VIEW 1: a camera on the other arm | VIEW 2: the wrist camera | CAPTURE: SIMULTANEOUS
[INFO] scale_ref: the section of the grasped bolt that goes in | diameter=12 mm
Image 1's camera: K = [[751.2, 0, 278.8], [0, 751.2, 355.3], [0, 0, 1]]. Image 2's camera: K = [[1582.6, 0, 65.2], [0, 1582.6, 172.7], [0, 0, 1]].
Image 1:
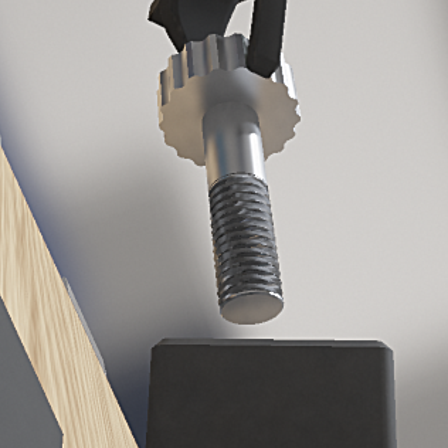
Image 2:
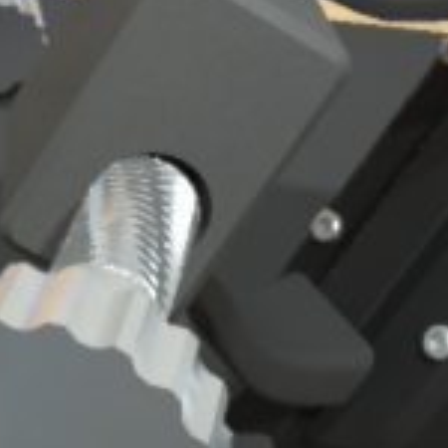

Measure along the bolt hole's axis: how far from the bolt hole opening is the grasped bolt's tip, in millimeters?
9 mm
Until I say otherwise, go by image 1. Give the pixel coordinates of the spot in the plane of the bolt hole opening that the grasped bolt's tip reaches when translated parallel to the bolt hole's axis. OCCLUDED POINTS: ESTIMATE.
(251, 359)
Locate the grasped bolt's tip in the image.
(252, 310)
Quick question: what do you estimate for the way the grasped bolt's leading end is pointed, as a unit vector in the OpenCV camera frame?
[0.12, 0.89, -0.43]
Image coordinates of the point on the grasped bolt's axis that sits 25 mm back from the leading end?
(239, 197)
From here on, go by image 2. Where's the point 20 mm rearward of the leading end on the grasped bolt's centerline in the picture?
(109, 292)
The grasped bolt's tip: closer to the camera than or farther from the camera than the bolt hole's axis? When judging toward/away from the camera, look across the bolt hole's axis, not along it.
closer
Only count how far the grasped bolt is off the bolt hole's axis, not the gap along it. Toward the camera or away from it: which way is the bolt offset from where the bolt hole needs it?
Toward
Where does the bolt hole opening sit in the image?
(151, 209)
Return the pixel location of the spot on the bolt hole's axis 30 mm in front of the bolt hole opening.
(167, 335)
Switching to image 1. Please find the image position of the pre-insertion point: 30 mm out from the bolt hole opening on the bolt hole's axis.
(237, 196)
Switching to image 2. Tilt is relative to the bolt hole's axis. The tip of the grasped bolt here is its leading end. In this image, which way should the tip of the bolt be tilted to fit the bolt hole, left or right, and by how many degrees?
Left, 12 degrees
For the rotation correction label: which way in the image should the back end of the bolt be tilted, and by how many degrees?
Right, 12°
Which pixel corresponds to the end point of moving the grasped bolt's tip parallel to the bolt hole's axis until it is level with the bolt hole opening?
(140, 174)
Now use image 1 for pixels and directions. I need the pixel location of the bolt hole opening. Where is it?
(233, 354)
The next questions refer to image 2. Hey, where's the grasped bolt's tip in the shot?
(144, 207)
